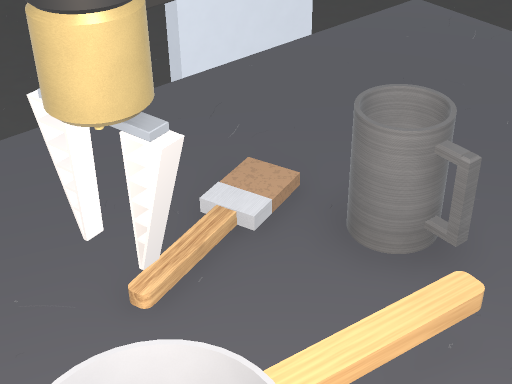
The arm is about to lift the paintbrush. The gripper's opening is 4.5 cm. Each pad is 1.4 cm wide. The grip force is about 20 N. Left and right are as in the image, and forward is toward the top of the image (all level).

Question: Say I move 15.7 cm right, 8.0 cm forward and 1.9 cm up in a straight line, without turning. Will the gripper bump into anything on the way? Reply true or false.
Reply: true
